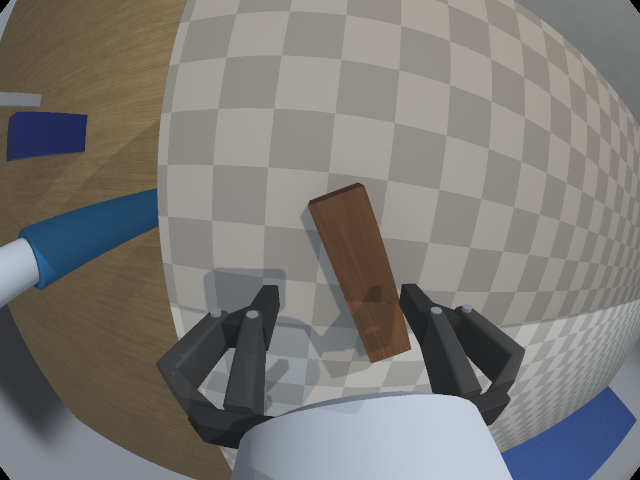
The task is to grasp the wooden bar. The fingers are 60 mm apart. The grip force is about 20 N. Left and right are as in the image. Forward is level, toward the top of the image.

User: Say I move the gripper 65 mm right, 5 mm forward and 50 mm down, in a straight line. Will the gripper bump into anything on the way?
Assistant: Yes

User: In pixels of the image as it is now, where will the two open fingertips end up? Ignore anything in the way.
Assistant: [385, 250] and [460, 249]

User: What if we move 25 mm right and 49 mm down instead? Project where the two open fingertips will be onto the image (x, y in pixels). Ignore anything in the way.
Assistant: [327, 258] and [413, 257]

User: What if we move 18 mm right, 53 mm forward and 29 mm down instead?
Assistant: [316, 180] and [422, 184]

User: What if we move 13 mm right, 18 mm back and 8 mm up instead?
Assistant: [305, 335] and [421, 330]

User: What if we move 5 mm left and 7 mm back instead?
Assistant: [271, 307] and [389, 306]
